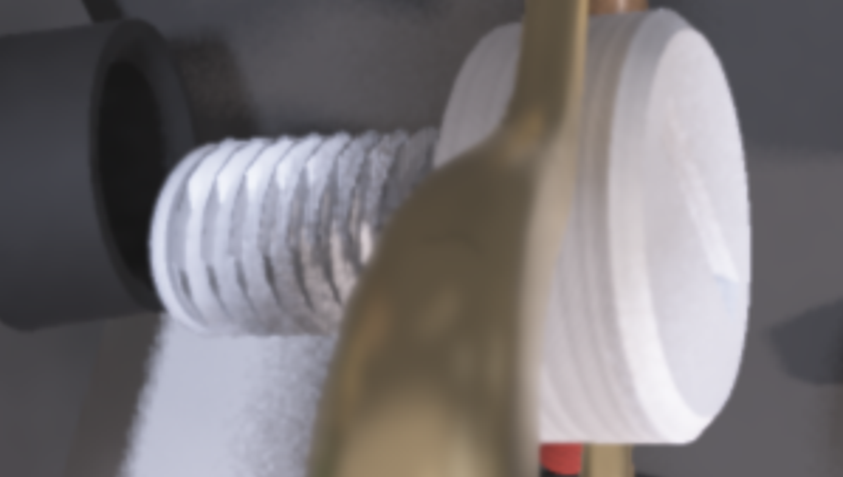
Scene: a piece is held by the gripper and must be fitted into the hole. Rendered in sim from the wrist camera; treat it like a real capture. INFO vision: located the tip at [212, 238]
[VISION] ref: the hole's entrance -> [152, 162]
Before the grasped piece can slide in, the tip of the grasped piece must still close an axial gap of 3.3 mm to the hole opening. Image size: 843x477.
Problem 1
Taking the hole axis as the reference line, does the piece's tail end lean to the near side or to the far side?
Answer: Near side

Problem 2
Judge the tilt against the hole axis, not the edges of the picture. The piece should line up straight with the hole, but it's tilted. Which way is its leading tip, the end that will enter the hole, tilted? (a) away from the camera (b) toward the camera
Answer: a

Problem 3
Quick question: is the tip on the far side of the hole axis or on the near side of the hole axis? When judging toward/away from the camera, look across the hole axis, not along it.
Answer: Far side

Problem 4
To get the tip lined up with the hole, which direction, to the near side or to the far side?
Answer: Near side

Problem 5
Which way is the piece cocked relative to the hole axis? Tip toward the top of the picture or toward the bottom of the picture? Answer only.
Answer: Up

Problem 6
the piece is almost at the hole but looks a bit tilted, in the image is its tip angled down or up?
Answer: its tip is angled up.

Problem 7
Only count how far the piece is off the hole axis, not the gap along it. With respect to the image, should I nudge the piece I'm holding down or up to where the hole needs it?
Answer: up

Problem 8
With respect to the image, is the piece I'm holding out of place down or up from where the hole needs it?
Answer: down
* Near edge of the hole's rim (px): [108, 164]
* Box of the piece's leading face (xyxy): [151, 149, 266, 329]
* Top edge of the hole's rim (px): [143, 57]
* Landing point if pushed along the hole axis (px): [180, 242]
